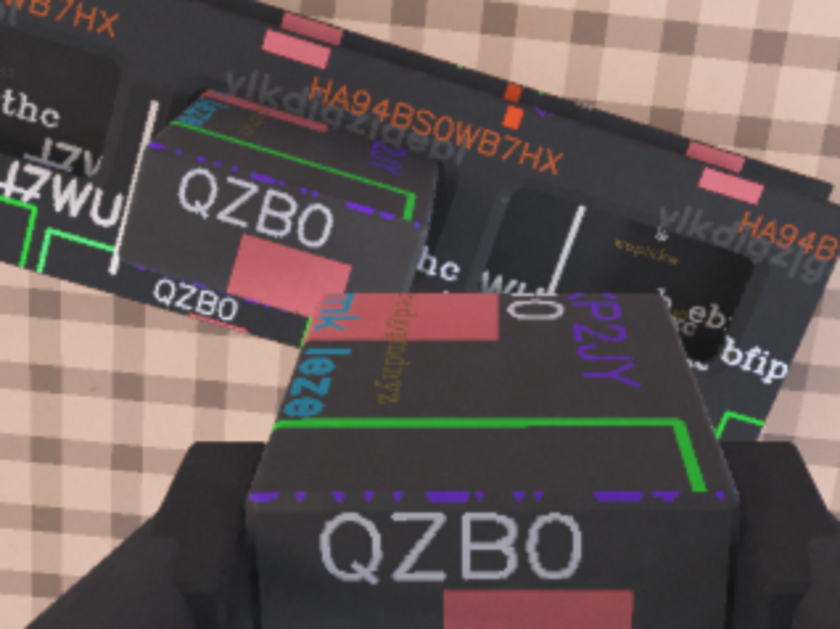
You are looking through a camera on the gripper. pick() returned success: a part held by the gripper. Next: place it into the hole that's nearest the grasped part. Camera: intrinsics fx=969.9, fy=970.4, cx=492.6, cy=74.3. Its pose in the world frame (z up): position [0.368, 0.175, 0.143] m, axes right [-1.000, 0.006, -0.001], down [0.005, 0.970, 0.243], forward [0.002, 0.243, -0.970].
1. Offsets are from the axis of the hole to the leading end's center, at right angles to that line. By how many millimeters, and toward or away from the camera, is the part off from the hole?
12.7 mm toward the camera.
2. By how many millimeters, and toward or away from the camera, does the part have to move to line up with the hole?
12.7 mm away from the camera.
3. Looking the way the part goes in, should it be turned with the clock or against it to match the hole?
With it
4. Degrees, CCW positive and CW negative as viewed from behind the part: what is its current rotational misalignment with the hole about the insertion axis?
18°
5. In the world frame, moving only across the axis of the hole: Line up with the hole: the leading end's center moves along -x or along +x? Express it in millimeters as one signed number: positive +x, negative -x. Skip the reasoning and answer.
-18.1
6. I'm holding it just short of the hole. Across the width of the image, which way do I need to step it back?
To the right.
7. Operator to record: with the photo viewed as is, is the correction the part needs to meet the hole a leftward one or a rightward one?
Rightward
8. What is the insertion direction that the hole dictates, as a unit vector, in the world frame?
[0.00, 0.00, -1.00]
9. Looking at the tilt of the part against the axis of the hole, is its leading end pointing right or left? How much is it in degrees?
0°
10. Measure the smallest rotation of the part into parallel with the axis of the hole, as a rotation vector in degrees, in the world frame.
[0, 0, 0]
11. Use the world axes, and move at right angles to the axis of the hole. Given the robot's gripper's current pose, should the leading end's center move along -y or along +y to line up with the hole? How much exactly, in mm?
10.2 mm +y
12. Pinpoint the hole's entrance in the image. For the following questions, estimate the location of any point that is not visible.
(617, 280)
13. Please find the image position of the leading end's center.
(491, 360)
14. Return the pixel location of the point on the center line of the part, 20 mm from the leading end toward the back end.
(492, 486)
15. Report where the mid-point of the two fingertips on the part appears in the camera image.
(493, 507)
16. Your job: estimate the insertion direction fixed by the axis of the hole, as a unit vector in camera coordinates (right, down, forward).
[0.00, -0.24, 0.97]
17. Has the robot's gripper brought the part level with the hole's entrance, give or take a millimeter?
no
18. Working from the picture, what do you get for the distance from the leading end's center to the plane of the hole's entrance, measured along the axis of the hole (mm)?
39.3
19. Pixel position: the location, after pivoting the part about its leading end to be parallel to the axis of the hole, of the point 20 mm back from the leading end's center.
(491, 486)
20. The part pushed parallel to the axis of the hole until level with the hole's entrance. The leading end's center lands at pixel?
(492, 215)
